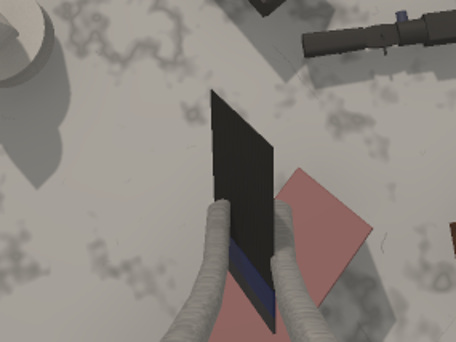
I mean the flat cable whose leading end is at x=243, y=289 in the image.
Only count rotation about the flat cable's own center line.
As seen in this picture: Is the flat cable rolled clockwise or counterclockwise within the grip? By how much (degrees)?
counterclockwise, 27°
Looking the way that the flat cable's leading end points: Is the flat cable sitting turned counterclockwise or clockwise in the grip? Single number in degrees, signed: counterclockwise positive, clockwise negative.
27
